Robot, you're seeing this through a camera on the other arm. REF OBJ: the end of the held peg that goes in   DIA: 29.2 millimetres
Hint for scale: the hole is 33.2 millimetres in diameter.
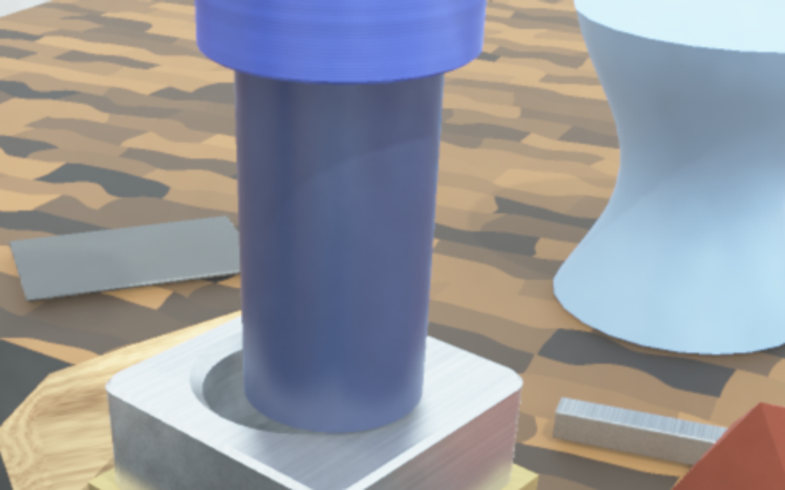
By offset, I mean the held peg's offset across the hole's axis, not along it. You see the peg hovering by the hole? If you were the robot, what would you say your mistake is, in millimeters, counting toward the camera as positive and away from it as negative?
+4.3 mm

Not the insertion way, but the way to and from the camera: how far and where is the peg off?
4.3 mm too close to the camera

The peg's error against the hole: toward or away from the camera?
Toward

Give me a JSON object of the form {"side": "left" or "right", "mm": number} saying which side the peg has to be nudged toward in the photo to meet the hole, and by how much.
{"side": "left", "mm": 5.1}

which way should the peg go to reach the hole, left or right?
left
